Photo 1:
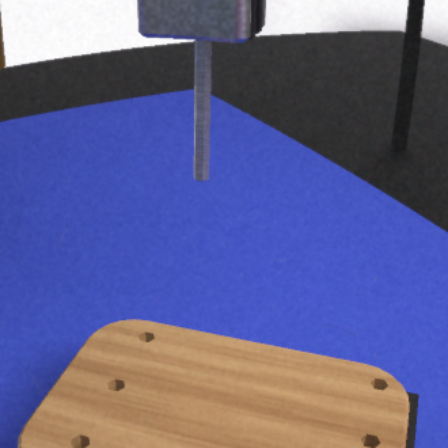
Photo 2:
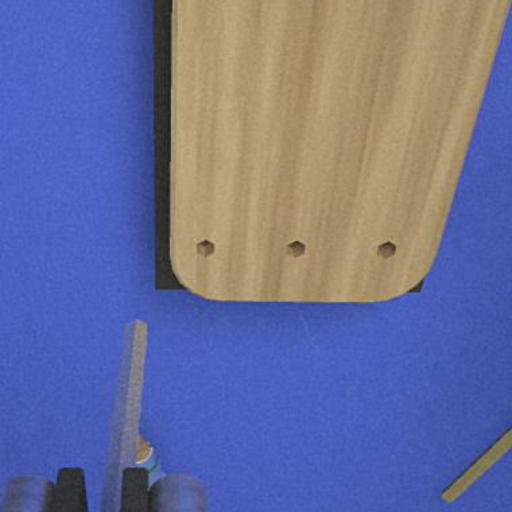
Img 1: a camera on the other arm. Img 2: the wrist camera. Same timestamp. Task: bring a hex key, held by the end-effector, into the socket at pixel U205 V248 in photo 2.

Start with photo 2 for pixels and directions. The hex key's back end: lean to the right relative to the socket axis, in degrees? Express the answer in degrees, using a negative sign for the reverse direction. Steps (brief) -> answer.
Leading end at (136, 328)
20 mm back along its center line: (125, 430)
If it were straight, that would be at (128, 430)
The difference has a component of 3.3 px to the left
At about 8.05 px/mm, that's 3.3 / 8.05 = 0.4 mm
Its back end leans asin(0.4 / 20) = 1° that way, so its leading end points to the right
So: -1
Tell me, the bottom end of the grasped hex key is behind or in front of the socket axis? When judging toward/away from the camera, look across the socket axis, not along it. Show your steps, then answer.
Photo 2: leading end at (136, 328), socket at (205, 248)
Photo 1: leading end at (201, 178), socket at (146, 337)
Let g be the gap along the axis, d the offset away from photo 2's camera, and s the offset to the right in photo 2
s ≈ -12.3 mm
In photo 2 it looks 11.2 mm out along the axis: 0.53 g + 0.85 d + 0.08 s = 11.2
In photo 1 it looks 36.0 mm out along the axis: 0.79 g + 0.24 d - 0.57 s = 36.0
Solving: g = 39.9 mm, d = -10.5 mm
So: in front
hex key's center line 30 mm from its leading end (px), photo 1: (203, 52)
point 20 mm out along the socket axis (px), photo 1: (142, 270)
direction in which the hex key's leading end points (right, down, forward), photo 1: [-0.01, 0.82, 0.57]
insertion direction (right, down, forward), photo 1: [0.00, 0.81, 0.58]
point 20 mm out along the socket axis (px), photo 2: (210, 304)
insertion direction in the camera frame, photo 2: [0.02, -0.56, 0.83]
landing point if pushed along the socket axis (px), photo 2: (146, 204)
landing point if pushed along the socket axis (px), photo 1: (200, 317)
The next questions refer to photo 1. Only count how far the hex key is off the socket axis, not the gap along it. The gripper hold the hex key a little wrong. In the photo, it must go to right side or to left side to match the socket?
Left side
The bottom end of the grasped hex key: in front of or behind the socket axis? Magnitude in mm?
behind, 8.0 mm
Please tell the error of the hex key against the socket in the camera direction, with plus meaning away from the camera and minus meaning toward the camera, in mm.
+8.0 mm
